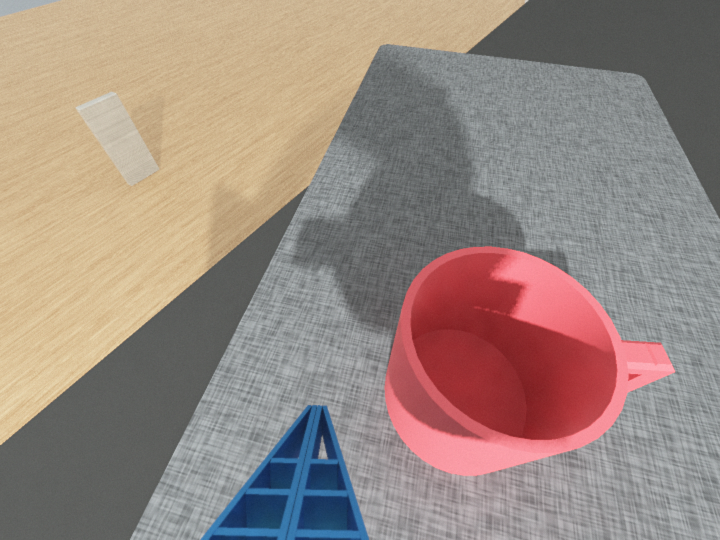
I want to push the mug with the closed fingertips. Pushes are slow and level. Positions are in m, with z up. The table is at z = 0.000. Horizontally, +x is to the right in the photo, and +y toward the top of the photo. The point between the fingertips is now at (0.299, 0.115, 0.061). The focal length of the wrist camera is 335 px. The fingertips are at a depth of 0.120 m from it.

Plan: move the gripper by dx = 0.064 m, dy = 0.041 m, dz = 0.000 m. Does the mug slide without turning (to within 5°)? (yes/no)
no

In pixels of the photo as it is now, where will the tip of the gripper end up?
(471, 318)
